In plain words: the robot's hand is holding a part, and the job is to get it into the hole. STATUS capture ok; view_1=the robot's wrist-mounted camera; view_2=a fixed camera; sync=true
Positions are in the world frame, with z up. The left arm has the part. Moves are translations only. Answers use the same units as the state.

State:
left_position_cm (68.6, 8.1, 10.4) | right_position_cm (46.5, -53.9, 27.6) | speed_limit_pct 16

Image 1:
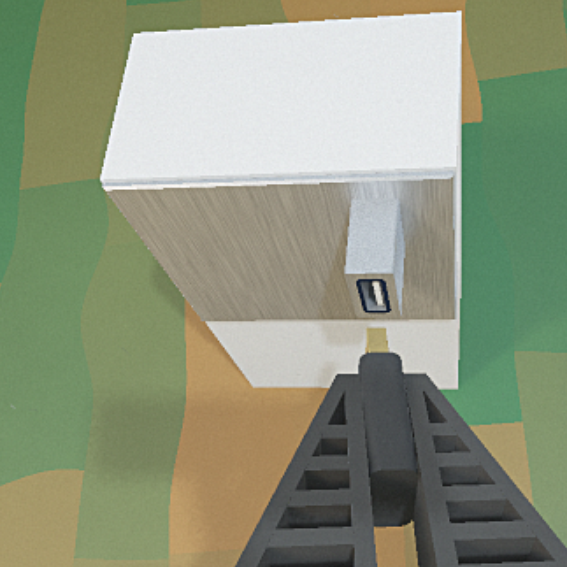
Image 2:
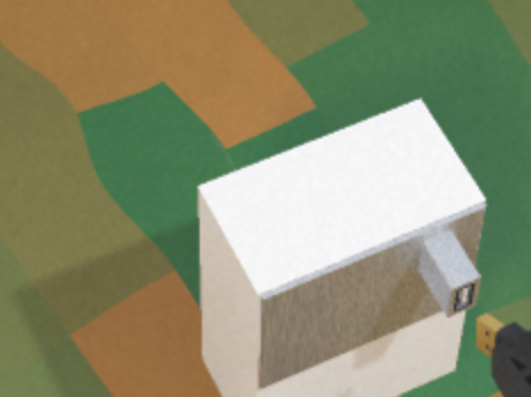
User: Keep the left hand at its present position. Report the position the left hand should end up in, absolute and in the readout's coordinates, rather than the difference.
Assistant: (68.6, 8.1, 10.4)
